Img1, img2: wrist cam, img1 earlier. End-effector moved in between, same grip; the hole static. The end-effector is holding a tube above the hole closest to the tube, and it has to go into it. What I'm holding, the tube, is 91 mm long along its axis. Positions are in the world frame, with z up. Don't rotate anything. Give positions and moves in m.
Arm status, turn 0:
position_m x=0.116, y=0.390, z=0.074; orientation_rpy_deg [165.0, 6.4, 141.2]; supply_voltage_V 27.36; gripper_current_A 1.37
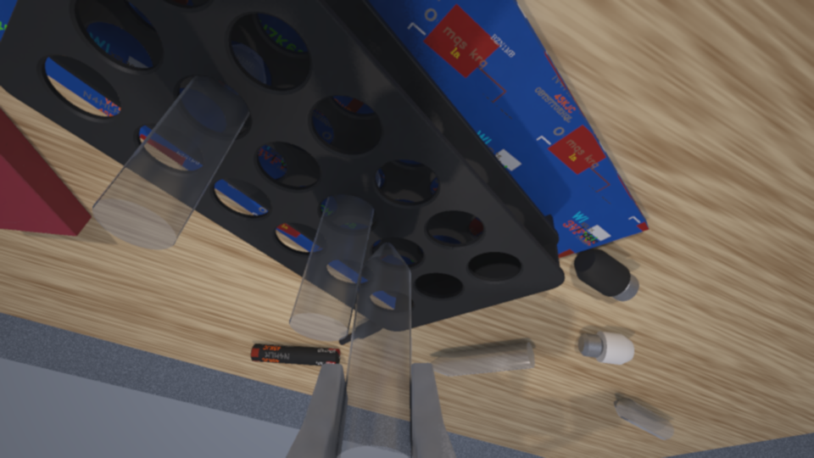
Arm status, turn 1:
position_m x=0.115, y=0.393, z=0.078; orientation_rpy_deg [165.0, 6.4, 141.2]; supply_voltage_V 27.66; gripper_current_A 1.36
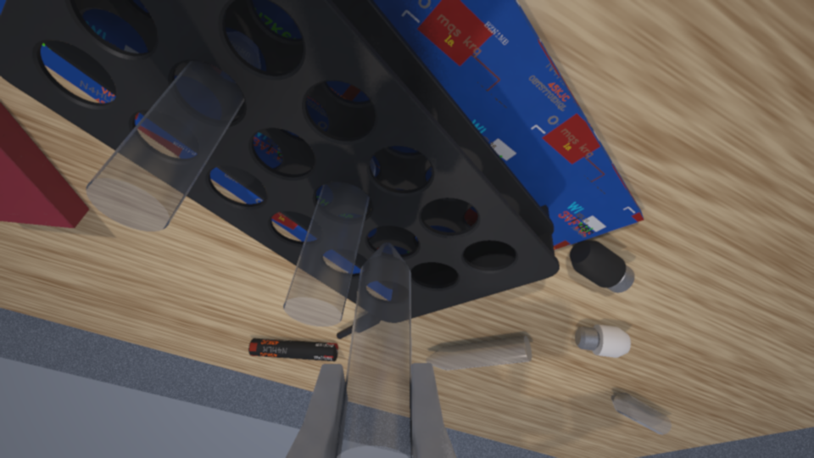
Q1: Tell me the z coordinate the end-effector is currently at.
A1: 0.078 m
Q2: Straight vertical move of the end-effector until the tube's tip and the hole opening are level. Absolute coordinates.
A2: x=0.115, y=0.393, z=0.071
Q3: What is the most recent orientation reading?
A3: [165.0, 6.4, 141.2]
